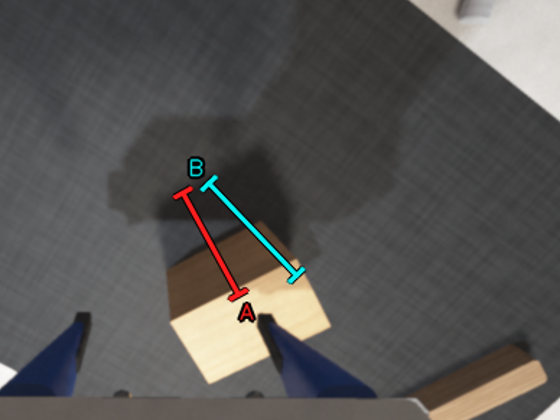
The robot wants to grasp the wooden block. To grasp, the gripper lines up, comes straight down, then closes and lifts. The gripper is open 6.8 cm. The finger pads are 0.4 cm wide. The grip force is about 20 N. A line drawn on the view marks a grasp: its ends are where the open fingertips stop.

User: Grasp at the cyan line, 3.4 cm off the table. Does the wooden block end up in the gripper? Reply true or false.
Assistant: false
